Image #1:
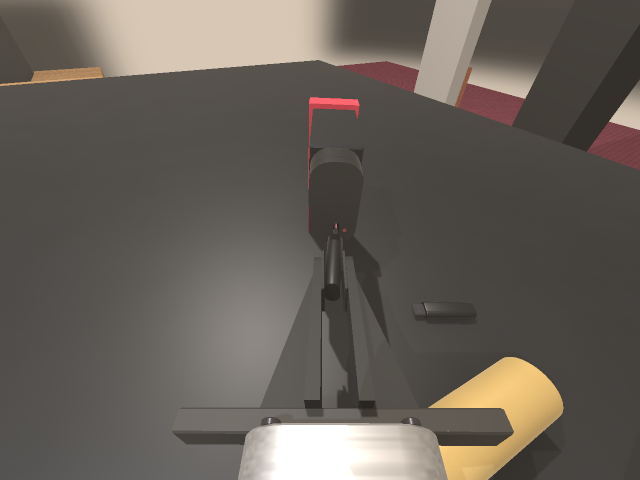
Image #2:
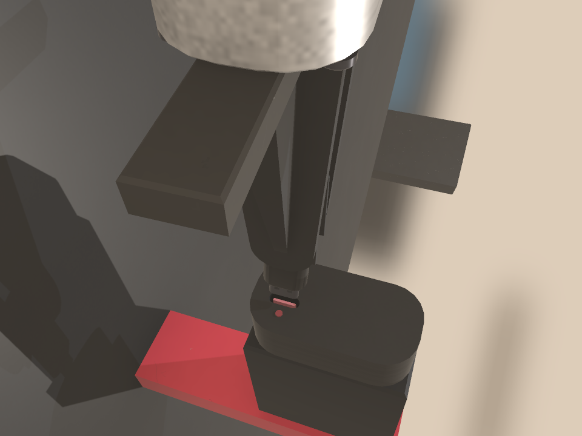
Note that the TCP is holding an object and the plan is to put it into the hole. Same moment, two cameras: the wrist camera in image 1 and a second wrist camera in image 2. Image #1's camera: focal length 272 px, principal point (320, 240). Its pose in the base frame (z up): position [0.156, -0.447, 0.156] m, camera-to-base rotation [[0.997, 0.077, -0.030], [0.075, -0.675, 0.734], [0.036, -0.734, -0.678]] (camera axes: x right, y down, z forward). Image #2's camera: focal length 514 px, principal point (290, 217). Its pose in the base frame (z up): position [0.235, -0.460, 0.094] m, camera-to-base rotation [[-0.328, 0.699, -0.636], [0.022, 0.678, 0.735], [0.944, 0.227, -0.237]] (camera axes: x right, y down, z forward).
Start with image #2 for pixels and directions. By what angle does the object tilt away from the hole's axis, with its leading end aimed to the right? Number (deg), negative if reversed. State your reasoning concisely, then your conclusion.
Leading end at (283, 292)
10 mm back along its center line: (285, 271)
If it were straight, that would be at (281, 273)
The difference has a component of 4.1 px to the right
At about 3.8 px/mm, that's 4.1 / 3.8 = 1.1 mm
Its tail end leans asin(1.1 / 10) = 6° that way, so its leading end points to the left
So: -6
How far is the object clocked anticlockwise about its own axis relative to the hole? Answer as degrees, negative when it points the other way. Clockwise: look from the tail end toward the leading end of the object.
4
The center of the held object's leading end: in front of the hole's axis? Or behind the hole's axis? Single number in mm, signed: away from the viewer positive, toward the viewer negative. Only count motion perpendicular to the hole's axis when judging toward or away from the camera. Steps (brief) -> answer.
Image #2: leading end at (283, 292), hole at (284, 300)
Image #1: leading end at (335, 234), hole at (336, 229)
Let g be the gap along the axis, d the offset away from image #2's camera, and s the offset to the right in image #2
s ≈ 0.1 mm
In image #2 it looks 2.1 mm out along the axis: 0.51 g + 0.86 d = 2.1
In image #1 it looks -0.3 mm across the axis (right is positive): -0.95 d - 0.31 s = -0.3
Solving: g = 3.6 mm, d = 0.3 mm
So: 0.3
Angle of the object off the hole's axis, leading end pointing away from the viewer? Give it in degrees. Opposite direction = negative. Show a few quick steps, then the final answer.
Leading end at (283, 292)
10 mm back along its center line: (285, 271)
If it were straight, that would be at (281, 273)
The difference has a component of 0.9 px away from the viewer
At about 3.18 px/mm, that's 0.9 / 3.18 = 0.3 mm
Its tail end leans asin(0.3 / 10) = 2° that way, so its leading end points toward the viewer
So: -2
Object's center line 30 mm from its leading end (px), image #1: (333, 275)
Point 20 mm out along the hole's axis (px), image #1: (337, 257)
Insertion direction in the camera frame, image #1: [0.01, -0.68, 0.73]
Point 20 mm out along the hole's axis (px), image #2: (280, 260)
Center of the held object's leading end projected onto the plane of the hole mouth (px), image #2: (284, 299)
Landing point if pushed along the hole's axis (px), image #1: (335, 229)
